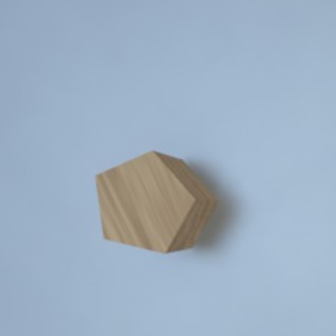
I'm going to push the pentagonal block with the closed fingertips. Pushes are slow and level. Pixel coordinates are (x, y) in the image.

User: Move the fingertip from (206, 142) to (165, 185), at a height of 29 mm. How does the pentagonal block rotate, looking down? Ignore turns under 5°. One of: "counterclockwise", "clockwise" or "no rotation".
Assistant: no rotation
